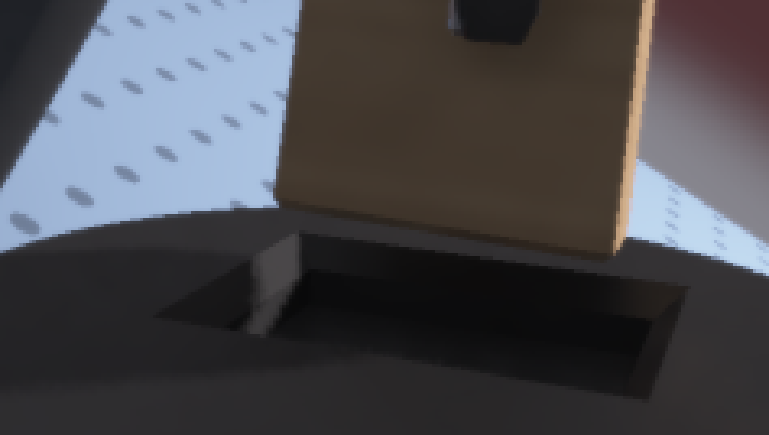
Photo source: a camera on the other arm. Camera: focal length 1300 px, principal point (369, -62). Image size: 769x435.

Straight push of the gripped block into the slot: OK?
No. Tilt the gripped block's rear end 4.5° left and 7.8° to the near side, pivoting on its leading end. Roll it 4.0° clockwise, as seen from its rear end. Shift the gripped block 0.0039 m to the near side. Then slide it straight in.
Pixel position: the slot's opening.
(440, 300)
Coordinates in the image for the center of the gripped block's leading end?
(458, 225)
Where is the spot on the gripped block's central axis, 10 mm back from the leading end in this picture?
(477, 72)
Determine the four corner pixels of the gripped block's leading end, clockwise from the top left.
(282, 208), (341, 196), (617, 242), (603, 262)
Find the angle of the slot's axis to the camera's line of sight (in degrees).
73.2°
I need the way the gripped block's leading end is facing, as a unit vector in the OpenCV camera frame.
[-0.14, 0.98, -0.11]
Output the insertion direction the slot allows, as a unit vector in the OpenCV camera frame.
[-0.05, 1.00, 0.02]
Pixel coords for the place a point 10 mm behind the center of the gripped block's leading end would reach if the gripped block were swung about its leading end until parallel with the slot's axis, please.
(466, 72)
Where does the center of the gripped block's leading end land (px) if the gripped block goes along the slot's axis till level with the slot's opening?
(455, 283)
